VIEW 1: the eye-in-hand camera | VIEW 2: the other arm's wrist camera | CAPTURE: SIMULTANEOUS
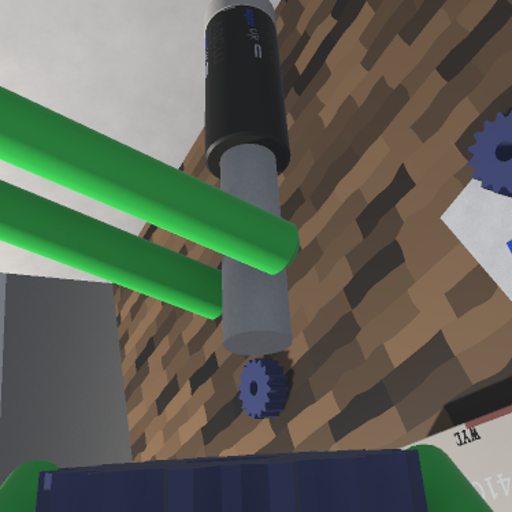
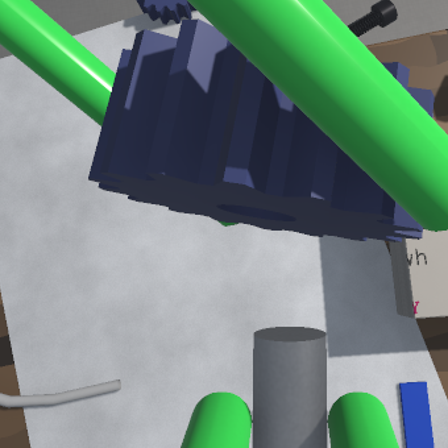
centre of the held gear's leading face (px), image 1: [231, 459]
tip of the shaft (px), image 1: [257, 343]
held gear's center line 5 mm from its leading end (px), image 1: [232, 498]
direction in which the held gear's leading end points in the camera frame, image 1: [-0.05, -0.91, 0.42]
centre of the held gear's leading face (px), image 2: [256, 213]
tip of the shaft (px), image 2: [289, 333]
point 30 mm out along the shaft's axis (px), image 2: [289, 162]
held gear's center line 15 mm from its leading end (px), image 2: [272, 126]
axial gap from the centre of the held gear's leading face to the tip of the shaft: 21 mm
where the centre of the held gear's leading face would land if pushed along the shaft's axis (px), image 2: [255, 346]
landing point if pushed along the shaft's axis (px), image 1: [228, 324]
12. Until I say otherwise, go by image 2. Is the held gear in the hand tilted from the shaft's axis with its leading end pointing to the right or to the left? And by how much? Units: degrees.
9° left
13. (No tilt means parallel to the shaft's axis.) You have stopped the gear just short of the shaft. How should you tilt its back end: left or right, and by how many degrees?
Left, 9°
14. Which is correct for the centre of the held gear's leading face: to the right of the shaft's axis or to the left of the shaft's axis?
left
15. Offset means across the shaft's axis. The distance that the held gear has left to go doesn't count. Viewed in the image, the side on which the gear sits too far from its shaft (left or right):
Left
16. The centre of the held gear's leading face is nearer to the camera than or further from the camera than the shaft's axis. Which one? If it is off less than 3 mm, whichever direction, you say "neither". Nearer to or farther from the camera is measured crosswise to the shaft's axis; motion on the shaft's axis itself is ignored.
nearer
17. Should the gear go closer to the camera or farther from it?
Farther
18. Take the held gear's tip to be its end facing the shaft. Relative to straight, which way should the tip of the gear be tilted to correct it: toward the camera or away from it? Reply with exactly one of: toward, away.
away
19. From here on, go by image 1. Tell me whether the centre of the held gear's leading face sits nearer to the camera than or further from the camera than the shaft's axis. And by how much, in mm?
10 mm nearer
